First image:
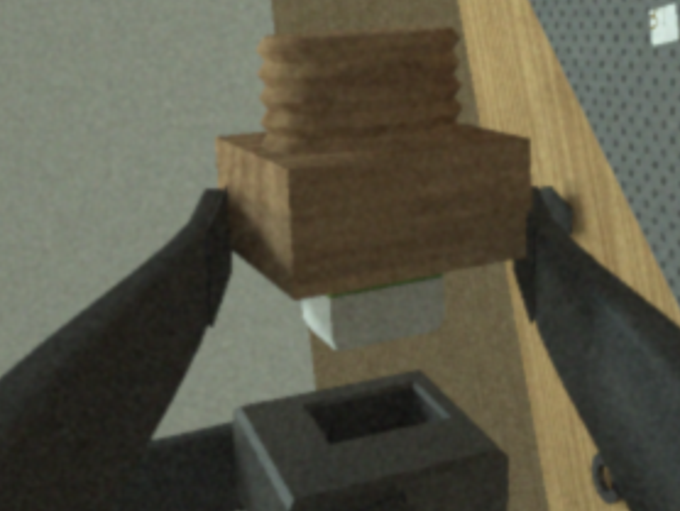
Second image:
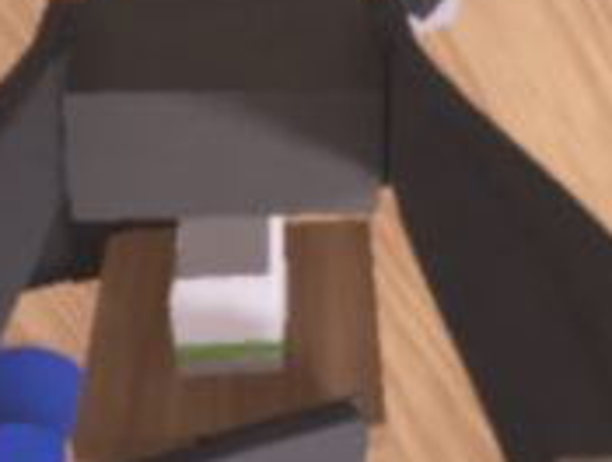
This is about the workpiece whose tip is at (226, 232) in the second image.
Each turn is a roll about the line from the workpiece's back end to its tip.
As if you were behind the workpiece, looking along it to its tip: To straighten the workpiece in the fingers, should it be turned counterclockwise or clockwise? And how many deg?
Clockwise, 24°

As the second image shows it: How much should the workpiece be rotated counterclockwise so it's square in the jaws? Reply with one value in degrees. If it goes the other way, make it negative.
24

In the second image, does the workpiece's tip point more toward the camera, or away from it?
Toward

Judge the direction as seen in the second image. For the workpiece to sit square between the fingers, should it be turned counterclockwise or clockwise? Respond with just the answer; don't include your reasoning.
Counterclockwise
